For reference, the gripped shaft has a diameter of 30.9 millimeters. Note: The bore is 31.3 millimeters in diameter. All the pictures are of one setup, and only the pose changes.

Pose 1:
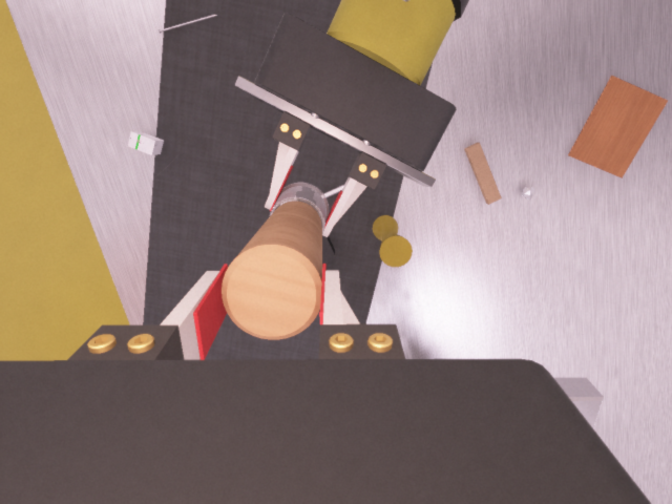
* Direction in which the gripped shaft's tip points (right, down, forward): [-0.04, -0.24, 0.97]

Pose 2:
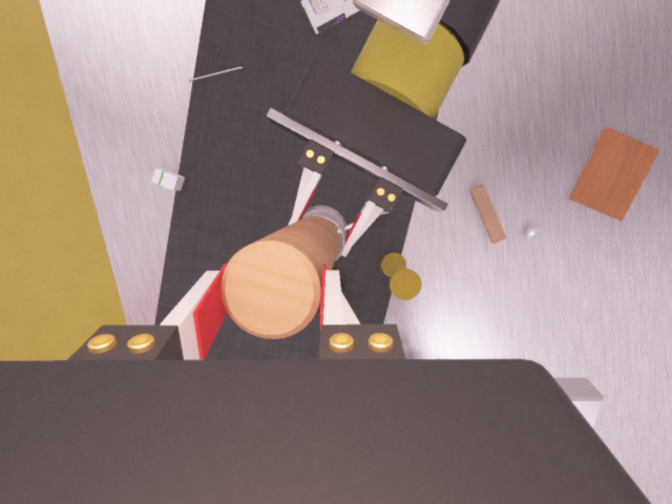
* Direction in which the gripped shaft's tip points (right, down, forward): [0.06, -0.16, 0.99]

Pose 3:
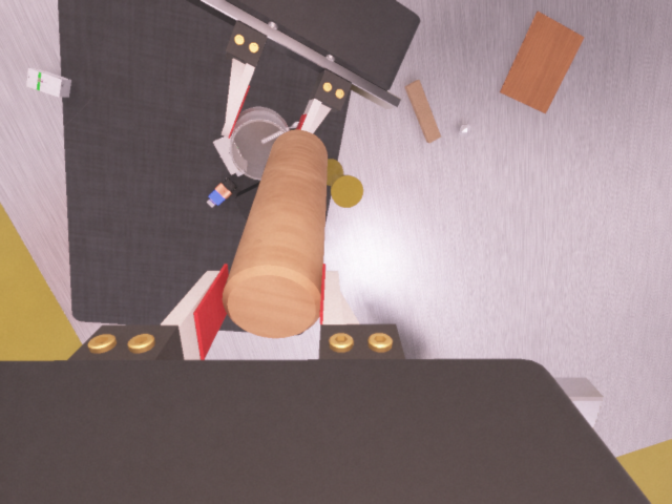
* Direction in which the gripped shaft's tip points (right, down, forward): [0.00, -0.59, 0.81]
